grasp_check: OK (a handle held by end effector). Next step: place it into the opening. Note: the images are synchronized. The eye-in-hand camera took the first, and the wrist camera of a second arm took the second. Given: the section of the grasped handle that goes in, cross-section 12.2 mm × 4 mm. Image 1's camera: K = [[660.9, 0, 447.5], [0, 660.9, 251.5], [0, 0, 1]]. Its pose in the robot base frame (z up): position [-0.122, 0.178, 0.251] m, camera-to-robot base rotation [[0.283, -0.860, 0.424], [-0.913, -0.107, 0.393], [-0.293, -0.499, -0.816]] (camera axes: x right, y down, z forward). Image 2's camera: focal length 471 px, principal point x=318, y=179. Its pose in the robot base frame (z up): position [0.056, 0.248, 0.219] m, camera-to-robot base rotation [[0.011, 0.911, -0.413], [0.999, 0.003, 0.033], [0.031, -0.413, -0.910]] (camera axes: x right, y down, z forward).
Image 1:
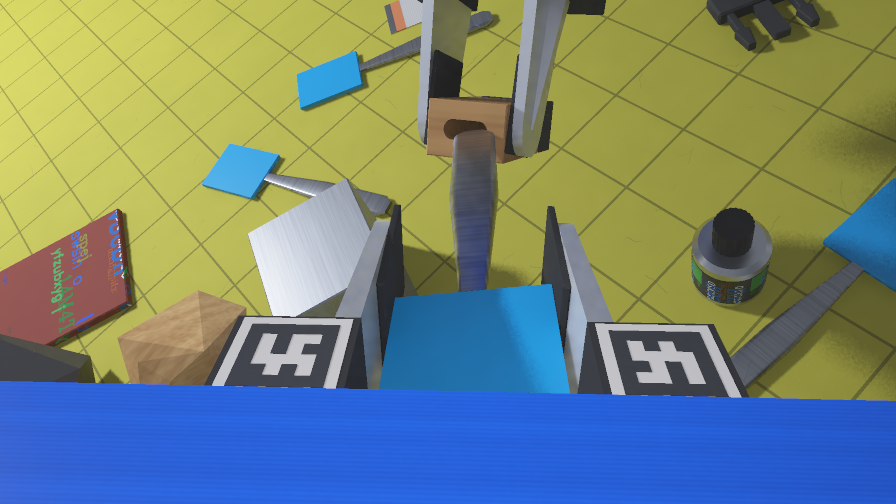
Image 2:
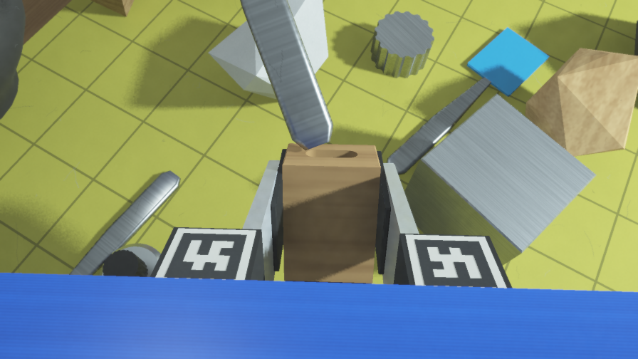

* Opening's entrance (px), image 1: x=465, y=130
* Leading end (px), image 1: x=474, y=133
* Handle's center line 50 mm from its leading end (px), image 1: x=473, y=214
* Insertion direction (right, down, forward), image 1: [0.41, -0.22, 0.89]
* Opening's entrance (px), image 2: x=331, y=153
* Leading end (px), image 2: x=317, y=145
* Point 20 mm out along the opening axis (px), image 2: x=333, y=80
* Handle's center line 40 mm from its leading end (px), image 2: x=265, y=6
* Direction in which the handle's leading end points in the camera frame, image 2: [0.35, 0.93, 0.07]
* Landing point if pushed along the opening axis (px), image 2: x=317, y=152
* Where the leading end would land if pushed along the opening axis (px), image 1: x=476, y=133
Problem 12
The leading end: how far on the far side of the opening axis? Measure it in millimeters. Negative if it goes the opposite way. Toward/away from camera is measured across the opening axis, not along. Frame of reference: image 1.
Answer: -4
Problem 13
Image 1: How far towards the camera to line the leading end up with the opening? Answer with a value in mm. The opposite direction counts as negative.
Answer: -4
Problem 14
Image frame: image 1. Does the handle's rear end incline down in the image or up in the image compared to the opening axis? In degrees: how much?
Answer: Down, 21°
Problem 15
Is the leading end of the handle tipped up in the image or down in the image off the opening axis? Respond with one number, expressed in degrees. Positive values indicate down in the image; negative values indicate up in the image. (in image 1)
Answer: -21
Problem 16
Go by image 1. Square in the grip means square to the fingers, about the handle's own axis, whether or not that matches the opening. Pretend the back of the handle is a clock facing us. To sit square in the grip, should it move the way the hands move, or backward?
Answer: It should move the way the hands move, 7°.
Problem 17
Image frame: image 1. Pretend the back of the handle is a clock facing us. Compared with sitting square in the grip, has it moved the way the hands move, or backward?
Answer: It has moved backward, 7°.
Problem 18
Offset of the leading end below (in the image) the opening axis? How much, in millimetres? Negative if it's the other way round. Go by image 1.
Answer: 1
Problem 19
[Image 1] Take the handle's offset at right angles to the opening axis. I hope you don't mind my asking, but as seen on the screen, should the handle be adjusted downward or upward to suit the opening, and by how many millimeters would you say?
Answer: Upward, 1 mm
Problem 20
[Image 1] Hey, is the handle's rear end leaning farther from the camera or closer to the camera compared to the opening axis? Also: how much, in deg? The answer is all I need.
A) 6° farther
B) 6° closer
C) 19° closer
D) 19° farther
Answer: C
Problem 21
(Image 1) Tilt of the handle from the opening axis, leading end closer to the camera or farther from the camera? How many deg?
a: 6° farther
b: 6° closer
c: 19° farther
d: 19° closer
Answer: c
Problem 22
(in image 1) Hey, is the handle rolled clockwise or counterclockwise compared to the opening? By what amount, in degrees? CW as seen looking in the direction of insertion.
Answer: Counterclockwise, 7°
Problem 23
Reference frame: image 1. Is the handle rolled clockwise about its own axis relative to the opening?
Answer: No
